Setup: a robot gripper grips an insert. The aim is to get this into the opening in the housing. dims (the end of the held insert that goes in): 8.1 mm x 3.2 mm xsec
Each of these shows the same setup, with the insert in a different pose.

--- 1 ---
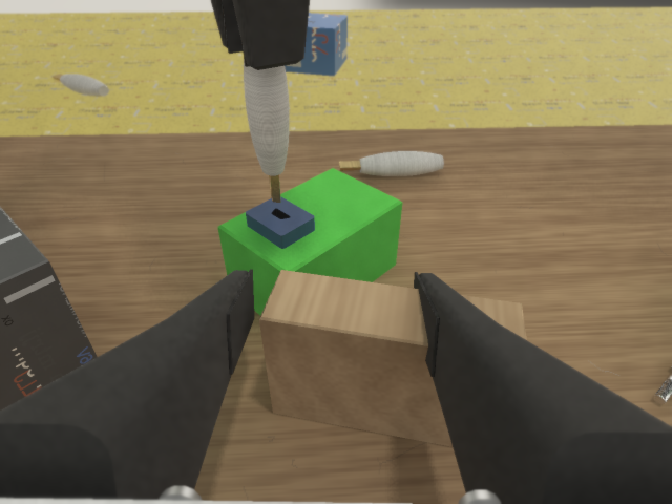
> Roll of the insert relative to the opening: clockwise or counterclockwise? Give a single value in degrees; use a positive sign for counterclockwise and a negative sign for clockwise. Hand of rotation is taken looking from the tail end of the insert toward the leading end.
-32

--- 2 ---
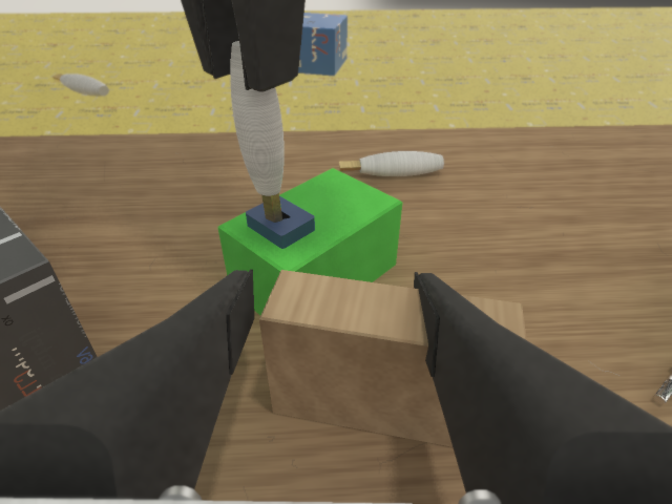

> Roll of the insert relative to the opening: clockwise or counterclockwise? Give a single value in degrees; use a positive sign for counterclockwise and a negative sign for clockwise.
4

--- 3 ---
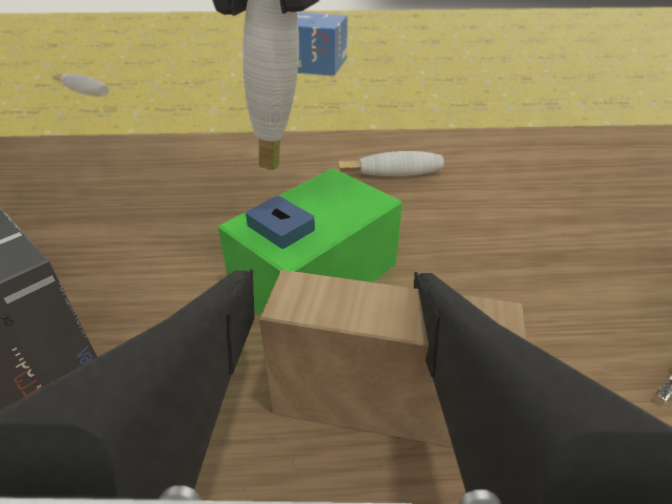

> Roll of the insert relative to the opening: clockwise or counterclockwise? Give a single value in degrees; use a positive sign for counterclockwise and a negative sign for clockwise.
24

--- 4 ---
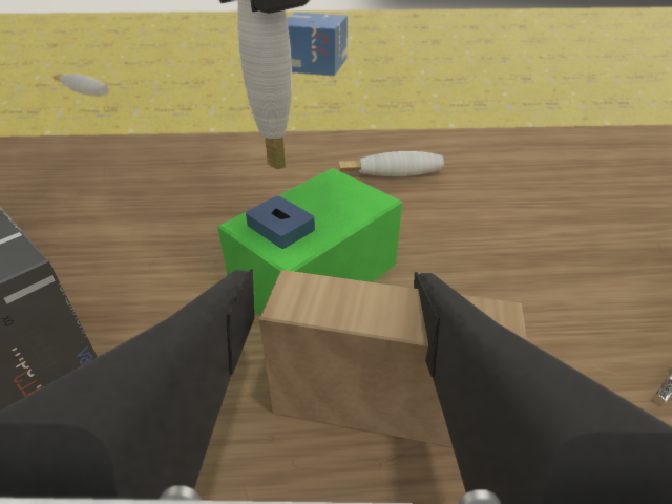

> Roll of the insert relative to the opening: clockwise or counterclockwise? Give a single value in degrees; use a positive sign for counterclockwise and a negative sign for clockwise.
0

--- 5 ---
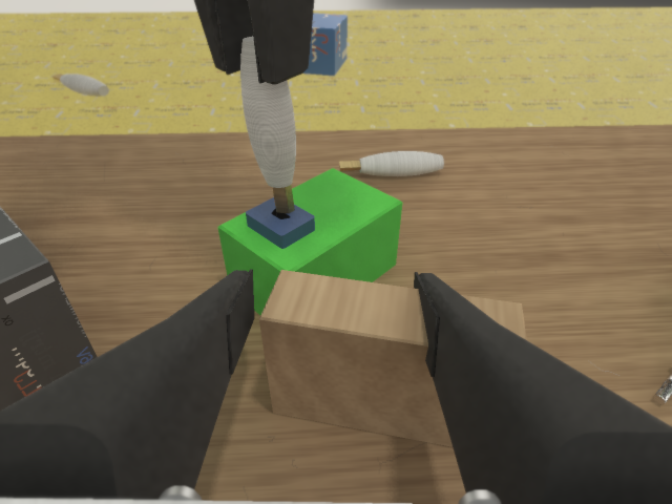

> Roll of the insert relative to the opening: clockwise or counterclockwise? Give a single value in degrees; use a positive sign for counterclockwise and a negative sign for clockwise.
25

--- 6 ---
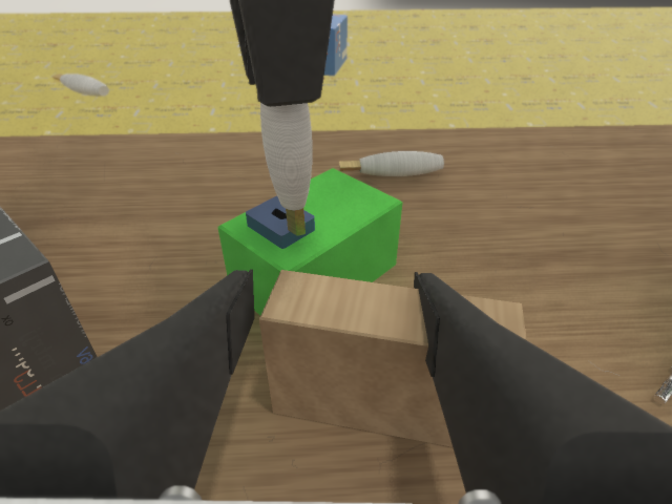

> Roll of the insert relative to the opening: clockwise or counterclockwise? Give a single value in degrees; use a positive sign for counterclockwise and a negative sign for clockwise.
0

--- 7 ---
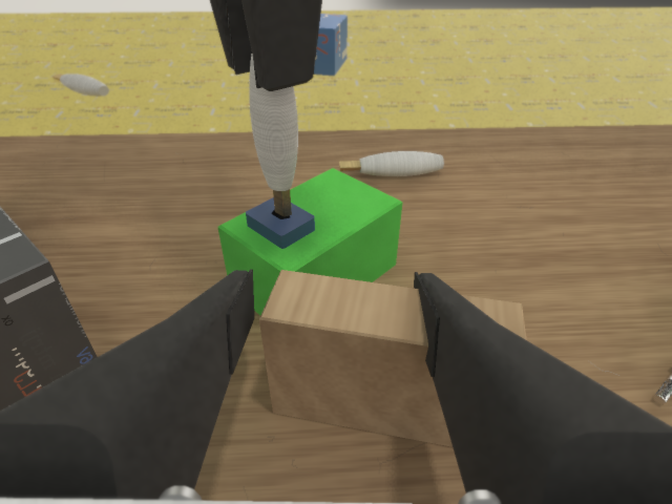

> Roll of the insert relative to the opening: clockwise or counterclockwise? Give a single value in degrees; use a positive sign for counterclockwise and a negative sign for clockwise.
2

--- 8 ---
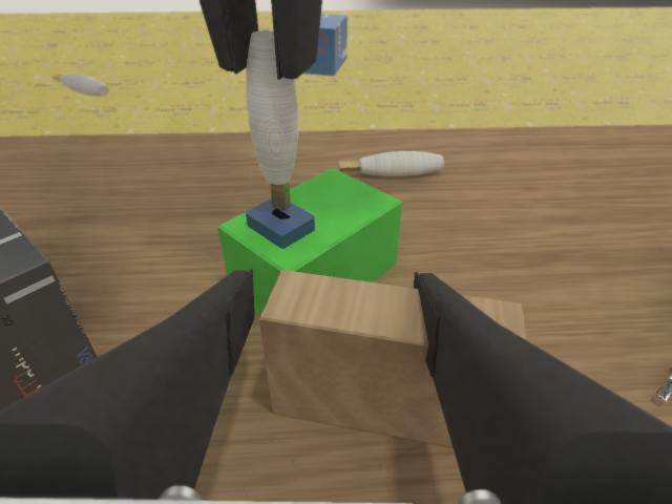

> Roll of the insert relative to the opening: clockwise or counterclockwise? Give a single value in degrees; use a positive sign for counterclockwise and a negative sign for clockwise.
25
